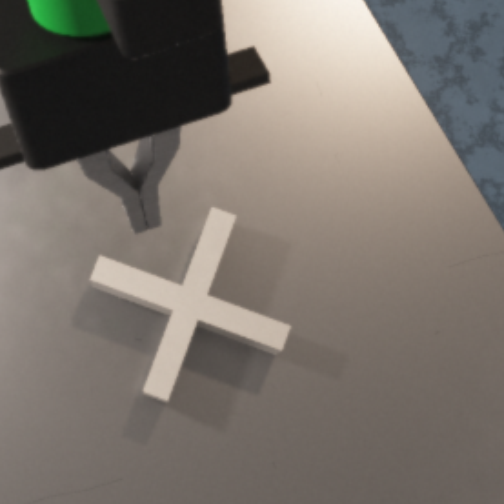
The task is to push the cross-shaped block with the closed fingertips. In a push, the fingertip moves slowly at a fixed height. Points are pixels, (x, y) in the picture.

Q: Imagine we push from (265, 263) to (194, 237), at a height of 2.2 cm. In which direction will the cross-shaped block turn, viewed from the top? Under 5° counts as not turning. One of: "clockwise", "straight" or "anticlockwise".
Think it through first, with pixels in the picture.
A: In the picture, it goes mostly left.
The center of mass is at (188, 305).
The push's line passes above the center of mass.
Pushing left, above the center of mass, turns it counterclockwise.
Answer: anticlockwise
